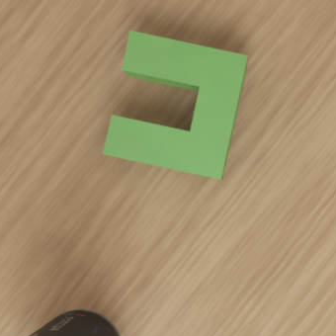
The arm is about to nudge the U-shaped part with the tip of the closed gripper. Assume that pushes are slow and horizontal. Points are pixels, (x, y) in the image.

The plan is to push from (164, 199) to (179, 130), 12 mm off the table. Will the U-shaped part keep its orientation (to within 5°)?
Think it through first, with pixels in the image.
In the image, it goes mostly up.
The center of mass is at (183, 108).
The push's line passes through the center of mass.
Pushing up, through the center of mass, slides it with almost no turn.
Answer: Yes.
